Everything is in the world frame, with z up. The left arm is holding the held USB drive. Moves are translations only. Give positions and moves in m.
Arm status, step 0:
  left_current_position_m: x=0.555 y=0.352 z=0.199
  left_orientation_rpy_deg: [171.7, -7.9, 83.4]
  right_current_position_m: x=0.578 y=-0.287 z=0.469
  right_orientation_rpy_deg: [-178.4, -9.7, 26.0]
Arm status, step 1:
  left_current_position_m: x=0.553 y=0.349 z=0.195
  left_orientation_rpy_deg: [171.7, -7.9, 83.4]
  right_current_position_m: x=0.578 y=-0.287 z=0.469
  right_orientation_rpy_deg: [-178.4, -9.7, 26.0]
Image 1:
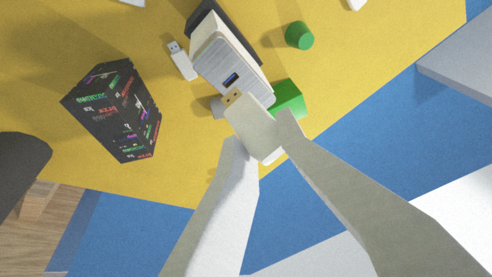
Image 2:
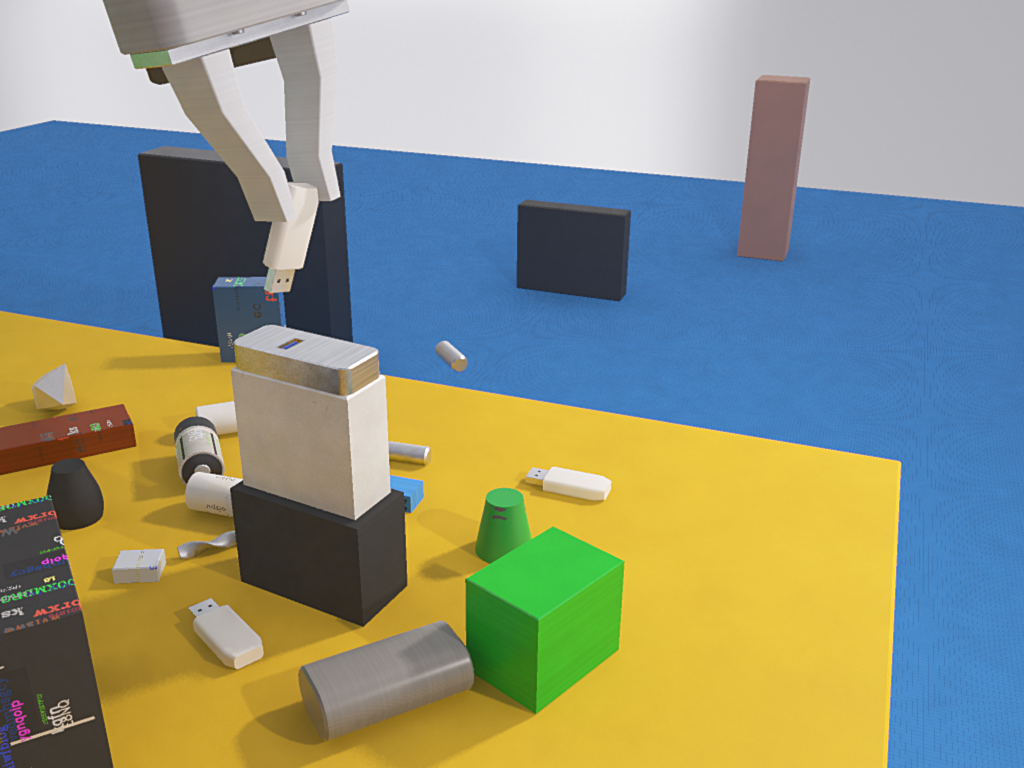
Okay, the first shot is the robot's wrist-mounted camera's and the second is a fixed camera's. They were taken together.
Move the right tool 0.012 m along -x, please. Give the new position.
x=0.566 y=-0.287 z=0.469
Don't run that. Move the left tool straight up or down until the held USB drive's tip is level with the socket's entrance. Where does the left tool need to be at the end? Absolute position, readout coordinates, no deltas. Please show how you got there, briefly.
Now at x=0.553 y=0.349 z=0.195
Move by x=0.000 y=0.000 z=-0.025
x: 0.553 + 0.000 = 0.553
y: 0.349 + 0.000 = 0.349
z: 0.195 - 0.025 = 0.170
Answer: x=0.553 y=0.349 z=0.170
